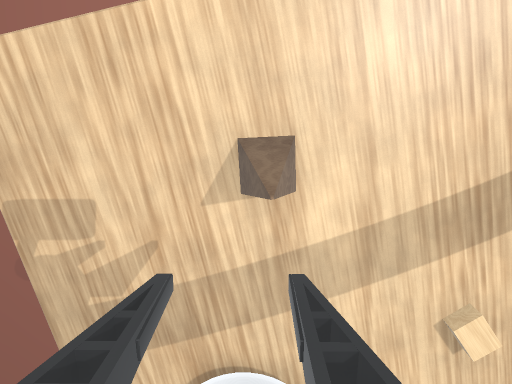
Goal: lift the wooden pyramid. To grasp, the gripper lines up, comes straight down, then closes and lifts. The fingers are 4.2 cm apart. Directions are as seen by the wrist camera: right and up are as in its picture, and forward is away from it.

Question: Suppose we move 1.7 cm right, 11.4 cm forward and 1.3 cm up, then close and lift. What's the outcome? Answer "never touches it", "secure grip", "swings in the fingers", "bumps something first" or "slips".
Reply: never touches it

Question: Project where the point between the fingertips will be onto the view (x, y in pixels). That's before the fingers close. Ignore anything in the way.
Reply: (266, 220)

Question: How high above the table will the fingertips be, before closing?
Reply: 9.4 cm

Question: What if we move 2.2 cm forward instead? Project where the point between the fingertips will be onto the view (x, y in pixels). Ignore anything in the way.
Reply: (234, 268)

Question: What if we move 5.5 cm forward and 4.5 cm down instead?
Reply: (238, 338)
